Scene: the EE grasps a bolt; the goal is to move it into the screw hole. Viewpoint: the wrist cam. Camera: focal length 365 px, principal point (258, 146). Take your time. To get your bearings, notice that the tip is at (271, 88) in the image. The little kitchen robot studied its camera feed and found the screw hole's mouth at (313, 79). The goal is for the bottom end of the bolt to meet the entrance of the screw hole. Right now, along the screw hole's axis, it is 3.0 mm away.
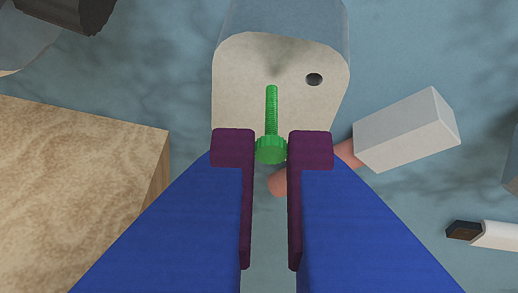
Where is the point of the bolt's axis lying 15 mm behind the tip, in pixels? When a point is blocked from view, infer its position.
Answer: (271, 135)
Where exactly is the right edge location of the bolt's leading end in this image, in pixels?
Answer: (277, 88)
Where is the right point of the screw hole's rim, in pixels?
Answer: (322, 80)
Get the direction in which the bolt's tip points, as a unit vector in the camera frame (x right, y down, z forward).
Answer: [0.03, -0.79, 0.61]
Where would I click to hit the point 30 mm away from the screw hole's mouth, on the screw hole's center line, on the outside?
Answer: (308, 182)
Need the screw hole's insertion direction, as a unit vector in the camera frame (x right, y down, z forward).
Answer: [0.13, -0.79, 0.60]
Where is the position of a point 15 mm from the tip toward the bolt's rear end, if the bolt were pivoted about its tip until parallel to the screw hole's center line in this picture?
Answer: (264, 134)
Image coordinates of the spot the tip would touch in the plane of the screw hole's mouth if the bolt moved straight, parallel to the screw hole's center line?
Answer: (273, 80)
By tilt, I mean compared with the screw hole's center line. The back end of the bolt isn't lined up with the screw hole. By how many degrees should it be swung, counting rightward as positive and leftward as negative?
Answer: -6°
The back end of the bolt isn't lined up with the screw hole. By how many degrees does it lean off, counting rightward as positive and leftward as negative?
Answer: +6°
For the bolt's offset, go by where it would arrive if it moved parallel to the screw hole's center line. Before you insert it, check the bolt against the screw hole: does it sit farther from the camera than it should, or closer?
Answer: Farther
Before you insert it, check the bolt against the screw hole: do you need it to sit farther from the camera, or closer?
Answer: Closer
